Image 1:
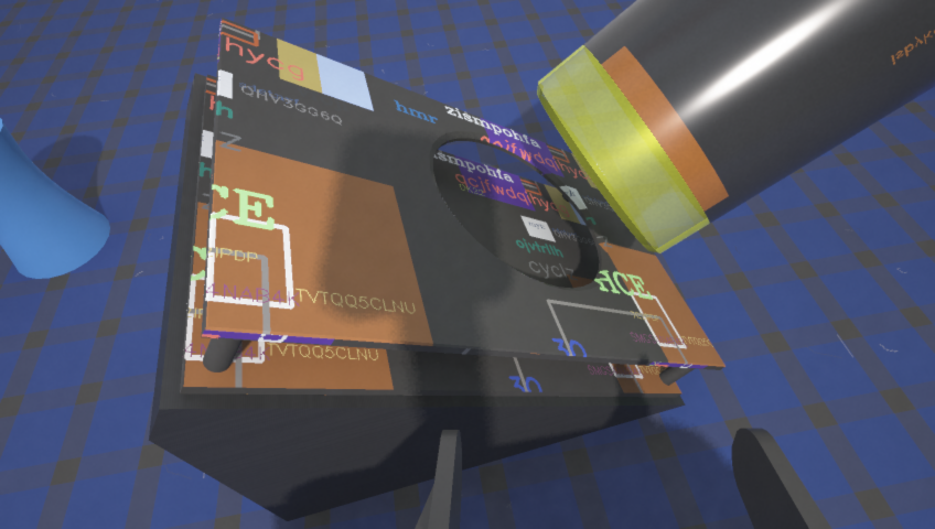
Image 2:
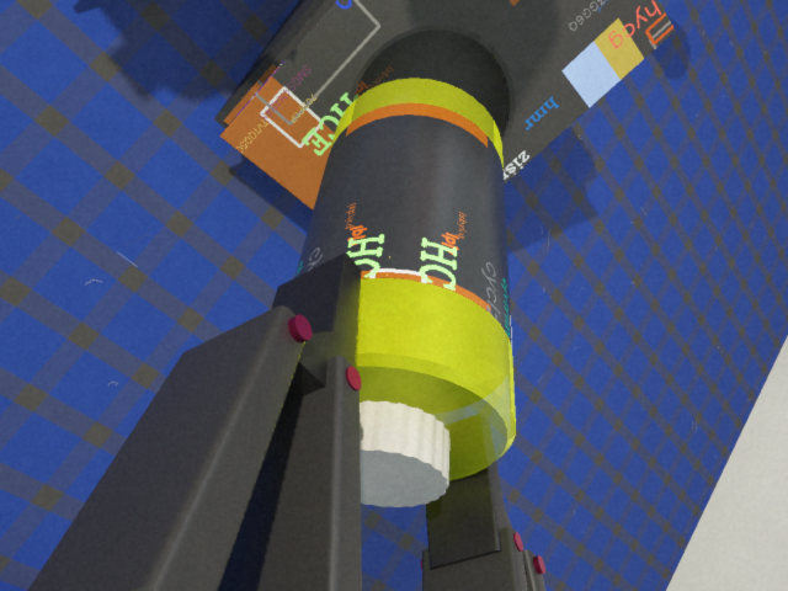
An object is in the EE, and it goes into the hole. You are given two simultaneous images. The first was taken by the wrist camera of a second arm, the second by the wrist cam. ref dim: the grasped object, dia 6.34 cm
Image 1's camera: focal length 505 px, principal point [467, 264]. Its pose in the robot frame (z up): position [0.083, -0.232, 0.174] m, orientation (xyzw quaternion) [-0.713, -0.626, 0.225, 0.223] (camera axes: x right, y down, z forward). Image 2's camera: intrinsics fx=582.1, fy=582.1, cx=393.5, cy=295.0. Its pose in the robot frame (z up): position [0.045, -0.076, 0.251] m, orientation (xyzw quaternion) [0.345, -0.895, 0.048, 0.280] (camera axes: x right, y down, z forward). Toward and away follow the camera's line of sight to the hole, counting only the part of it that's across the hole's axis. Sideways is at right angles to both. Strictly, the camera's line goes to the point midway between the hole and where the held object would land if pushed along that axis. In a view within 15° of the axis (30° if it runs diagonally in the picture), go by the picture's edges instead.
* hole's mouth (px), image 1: [524, 204]
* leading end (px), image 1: [594, 171]
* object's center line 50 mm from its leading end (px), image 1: [751, 59]
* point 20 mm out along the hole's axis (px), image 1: [563, 157]
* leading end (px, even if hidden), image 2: [417, 153]
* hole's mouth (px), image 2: [432, 117]
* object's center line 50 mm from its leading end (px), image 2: [406, 245]
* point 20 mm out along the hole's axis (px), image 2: [443, 135]
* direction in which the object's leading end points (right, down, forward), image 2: [0.09, -0.75, 0.65]
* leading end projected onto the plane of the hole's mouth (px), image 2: [407, 135]
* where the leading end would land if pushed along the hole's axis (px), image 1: [553, 216]
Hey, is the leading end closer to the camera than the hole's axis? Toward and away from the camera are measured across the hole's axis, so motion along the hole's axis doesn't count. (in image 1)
no
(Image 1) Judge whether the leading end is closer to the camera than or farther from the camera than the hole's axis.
farther
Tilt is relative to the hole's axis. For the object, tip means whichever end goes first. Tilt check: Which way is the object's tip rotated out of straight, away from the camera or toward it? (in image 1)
The tip is rotated 15° toward the camera.
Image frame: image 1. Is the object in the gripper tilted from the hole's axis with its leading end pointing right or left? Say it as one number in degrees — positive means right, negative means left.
-13
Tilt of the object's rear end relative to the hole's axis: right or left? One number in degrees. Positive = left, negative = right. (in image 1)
-13
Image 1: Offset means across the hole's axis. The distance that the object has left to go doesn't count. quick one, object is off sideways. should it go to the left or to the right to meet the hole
to the left
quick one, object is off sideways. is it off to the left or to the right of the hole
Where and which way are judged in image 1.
to the right
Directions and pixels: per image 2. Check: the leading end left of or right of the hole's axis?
left
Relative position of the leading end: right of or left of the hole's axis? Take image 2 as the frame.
left
